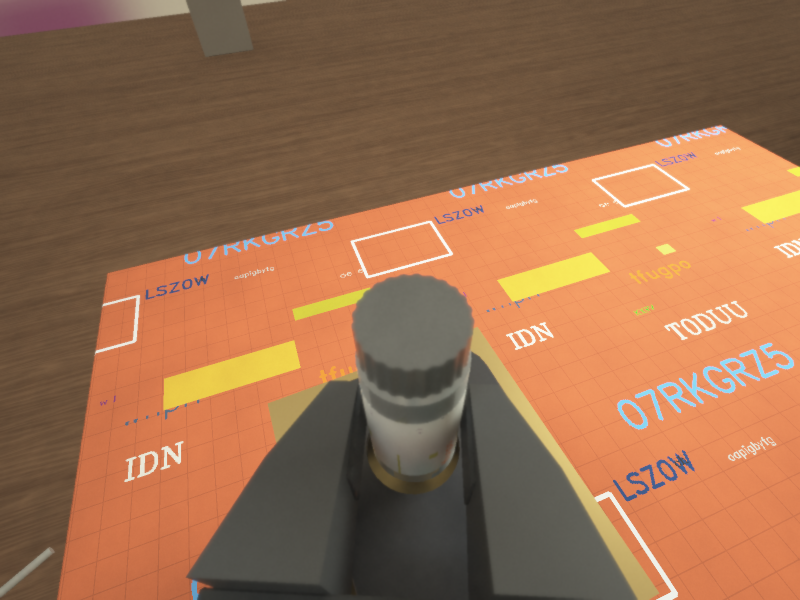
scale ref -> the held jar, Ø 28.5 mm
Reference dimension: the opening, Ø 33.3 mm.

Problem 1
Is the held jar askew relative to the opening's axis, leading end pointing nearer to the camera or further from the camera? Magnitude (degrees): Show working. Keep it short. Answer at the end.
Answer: Leading end at (413, 441)
50 mm back along its center line: (413, 364)
If it were straight, that would be at (413, 363)
The difference has a component of 1.2 px nearer to the camera
At about 3.33 px/mm, that's 1.2 / 3.33 = 0.4 mm
Its upper end leans asin(0.4 / 50) = 0° that way
So: 0 deg
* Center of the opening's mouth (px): (412, 444)
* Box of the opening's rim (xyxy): [366, 402, 459, 494]
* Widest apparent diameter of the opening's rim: 93 px
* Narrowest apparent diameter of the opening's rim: 91 px
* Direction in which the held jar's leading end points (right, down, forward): [0.03, 0.65, 0.76]
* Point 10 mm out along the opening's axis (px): (412, 433)
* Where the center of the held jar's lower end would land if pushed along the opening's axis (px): (413, 446)
